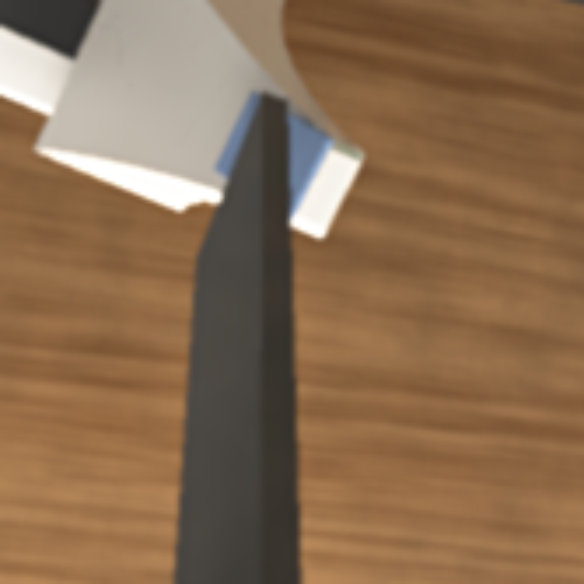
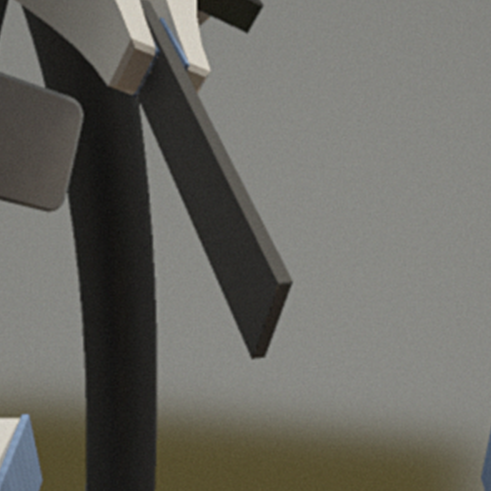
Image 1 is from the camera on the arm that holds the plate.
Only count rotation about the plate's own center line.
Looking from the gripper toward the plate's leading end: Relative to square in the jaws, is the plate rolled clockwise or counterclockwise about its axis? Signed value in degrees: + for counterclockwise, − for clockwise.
-20

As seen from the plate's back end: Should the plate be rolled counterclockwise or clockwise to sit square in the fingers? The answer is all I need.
Counterclockwise

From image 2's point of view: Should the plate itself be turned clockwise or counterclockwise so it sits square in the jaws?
Clockwise
